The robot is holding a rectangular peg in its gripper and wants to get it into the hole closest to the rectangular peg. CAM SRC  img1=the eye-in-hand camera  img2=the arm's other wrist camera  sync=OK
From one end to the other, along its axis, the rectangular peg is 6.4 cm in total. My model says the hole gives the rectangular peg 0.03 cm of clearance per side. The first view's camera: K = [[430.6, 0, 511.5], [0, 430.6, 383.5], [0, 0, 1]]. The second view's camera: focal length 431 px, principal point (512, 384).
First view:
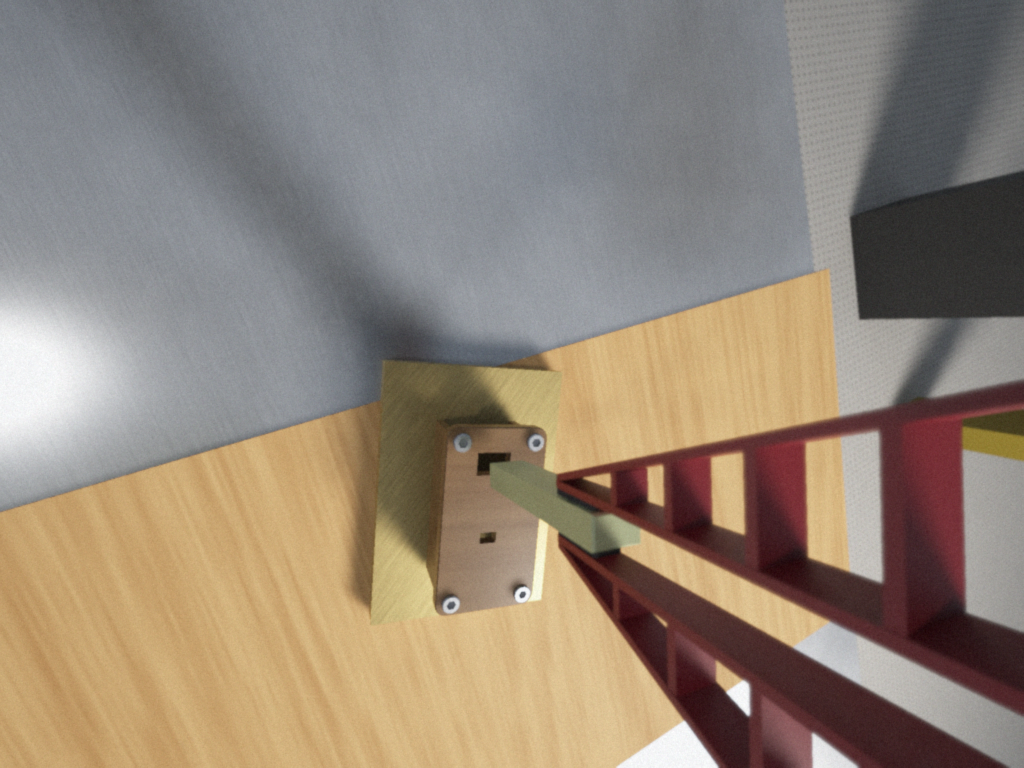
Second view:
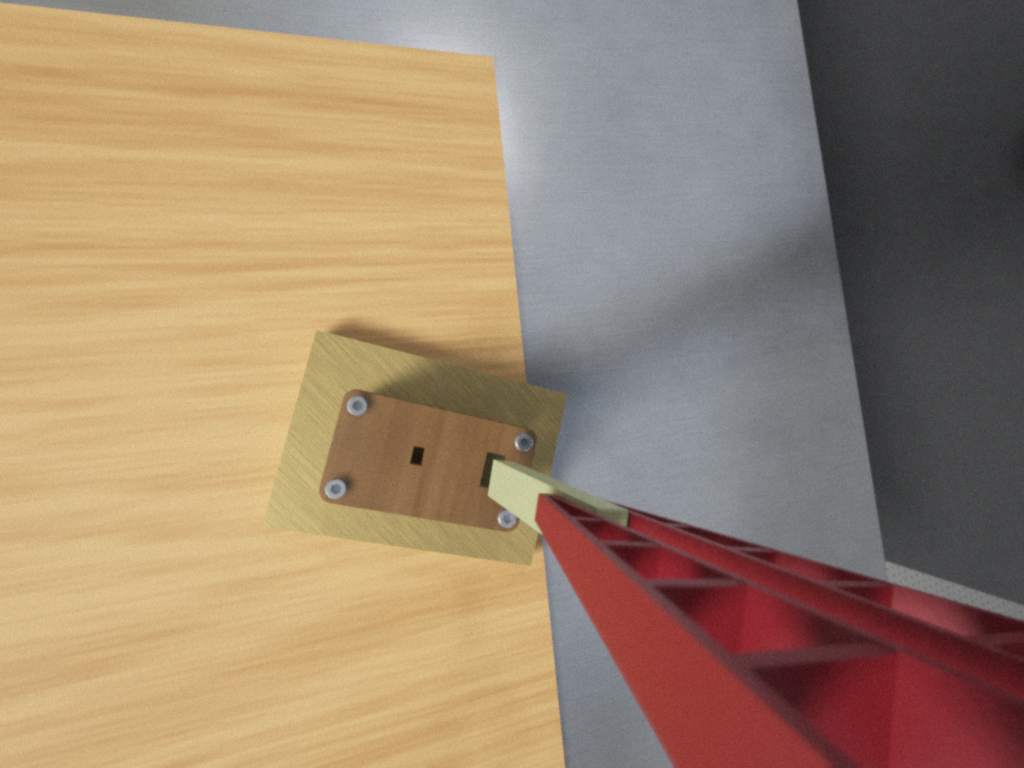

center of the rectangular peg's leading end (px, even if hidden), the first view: (506, 473)
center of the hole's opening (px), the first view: (493, 463)
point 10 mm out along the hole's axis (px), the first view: (503, 472)
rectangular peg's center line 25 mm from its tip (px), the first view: (537, 488)
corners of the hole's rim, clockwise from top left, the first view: (478, 452), (511, 452), (509, 474), (476, 475)
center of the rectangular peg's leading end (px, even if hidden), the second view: (501, 478)
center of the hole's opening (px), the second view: (494, 471)
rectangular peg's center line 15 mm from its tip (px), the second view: (517, 487)
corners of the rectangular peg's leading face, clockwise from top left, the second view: (494, 461), (512, 463), (507, 495), (488, 493)
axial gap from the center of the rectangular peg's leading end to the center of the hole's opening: 11.1 mm
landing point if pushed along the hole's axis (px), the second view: (494, 473)
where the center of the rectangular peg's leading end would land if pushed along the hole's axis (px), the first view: (495, 463)

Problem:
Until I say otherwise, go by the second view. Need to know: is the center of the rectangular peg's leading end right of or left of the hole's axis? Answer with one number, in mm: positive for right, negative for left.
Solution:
-0.1

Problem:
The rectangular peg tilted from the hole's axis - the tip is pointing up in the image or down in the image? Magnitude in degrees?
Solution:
2° up

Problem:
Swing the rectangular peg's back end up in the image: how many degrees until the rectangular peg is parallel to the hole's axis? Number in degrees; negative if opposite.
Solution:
2

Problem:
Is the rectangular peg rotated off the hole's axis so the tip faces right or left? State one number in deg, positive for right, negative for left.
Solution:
-7

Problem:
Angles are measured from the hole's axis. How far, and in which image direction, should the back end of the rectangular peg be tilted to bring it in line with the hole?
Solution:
7° to the left

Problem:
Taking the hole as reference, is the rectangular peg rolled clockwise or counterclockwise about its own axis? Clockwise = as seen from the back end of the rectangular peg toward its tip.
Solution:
counterclockwise
